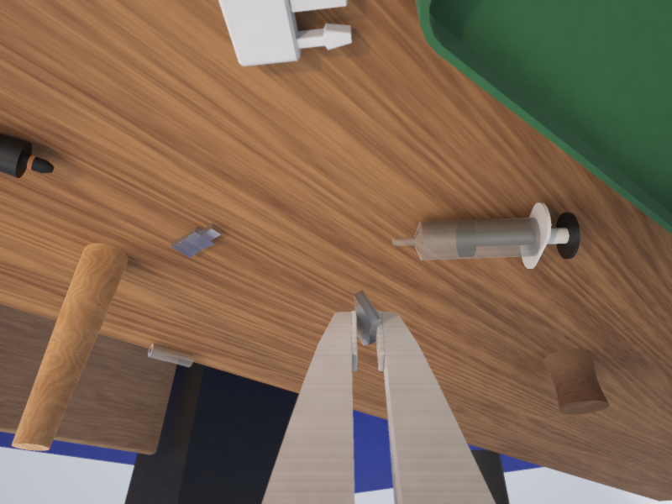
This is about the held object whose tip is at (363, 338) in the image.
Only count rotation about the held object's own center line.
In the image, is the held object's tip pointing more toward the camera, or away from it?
Away
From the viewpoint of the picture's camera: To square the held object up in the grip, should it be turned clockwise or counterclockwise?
Clockwise
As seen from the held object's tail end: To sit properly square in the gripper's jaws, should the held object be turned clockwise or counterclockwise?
Clockwise
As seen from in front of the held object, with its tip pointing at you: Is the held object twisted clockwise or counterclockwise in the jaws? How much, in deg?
30 deg clockwise
